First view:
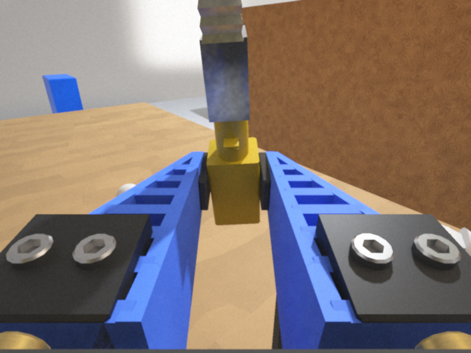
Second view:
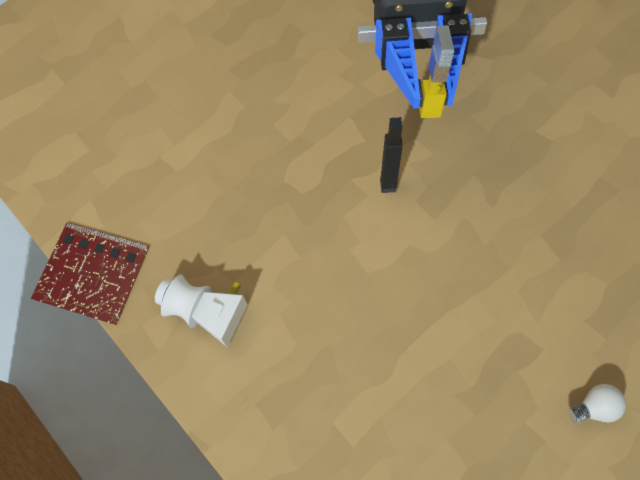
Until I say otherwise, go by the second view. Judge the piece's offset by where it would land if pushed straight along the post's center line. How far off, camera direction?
6.5 mm too far from the camera.
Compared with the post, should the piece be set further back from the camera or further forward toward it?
Further forward
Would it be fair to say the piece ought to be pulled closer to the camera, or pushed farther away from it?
pulled
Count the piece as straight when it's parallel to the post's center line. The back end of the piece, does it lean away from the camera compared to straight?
Yes
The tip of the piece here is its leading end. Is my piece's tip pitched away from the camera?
No.
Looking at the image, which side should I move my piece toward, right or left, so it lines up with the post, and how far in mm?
Left, 21.5 mm
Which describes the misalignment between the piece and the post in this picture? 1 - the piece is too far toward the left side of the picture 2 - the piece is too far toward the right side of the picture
2
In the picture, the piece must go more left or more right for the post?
More left
